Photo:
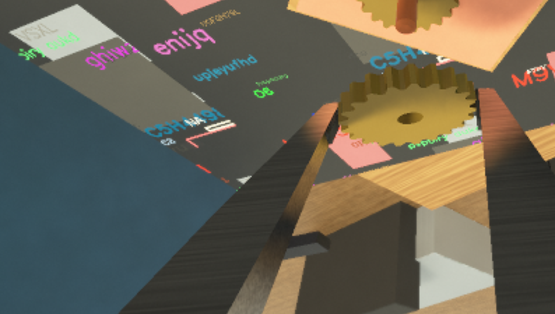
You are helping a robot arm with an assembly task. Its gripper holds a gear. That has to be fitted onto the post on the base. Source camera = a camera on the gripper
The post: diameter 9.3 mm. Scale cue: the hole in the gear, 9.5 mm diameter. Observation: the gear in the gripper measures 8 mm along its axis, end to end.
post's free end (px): (405, 29)
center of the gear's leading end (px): (408, 99)
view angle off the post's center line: 42°
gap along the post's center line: 38 mm
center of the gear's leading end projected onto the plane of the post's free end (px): (411, 31)

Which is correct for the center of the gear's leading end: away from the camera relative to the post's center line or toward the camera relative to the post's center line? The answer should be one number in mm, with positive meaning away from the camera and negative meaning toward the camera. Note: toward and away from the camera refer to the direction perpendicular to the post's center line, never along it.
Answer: +1

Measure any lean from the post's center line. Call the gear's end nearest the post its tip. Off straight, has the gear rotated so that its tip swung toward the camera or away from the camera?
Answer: Toward the camera

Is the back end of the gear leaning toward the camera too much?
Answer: No
